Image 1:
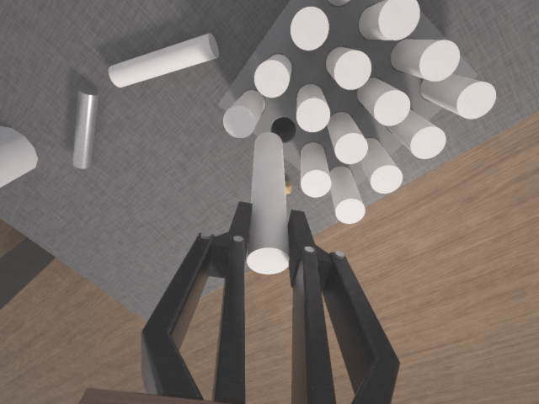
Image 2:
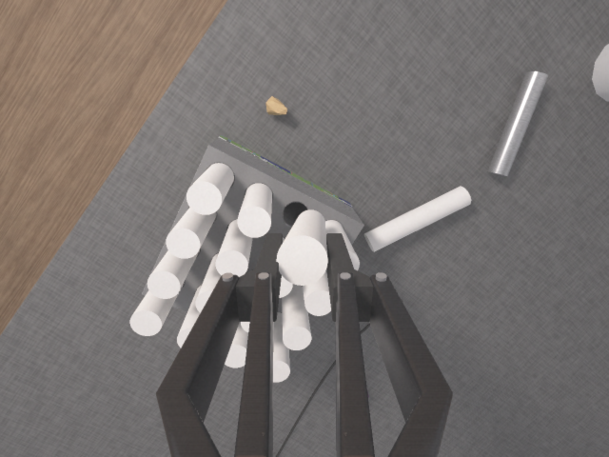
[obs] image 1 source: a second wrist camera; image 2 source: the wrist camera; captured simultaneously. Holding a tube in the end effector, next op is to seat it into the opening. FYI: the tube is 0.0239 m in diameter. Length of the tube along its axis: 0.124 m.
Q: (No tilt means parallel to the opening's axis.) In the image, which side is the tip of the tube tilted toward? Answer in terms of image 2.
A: Right
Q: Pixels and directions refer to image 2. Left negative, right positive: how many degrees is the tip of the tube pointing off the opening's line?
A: 5°
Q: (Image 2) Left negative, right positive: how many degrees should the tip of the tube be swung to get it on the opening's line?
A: -5°
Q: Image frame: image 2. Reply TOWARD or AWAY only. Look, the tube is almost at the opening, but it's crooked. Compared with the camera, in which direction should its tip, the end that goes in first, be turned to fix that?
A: TOWARD
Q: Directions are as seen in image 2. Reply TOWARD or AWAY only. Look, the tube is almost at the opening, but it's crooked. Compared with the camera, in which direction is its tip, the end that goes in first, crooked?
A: AWAY
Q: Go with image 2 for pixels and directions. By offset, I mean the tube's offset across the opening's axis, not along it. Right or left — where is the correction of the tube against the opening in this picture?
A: Left
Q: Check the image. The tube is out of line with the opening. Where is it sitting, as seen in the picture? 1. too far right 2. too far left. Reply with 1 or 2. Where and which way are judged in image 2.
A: 1
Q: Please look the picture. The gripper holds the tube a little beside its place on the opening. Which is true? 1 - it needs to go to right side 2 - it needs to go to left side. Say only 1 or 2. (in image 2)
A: 2
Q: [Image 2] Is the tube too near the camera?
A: Yes
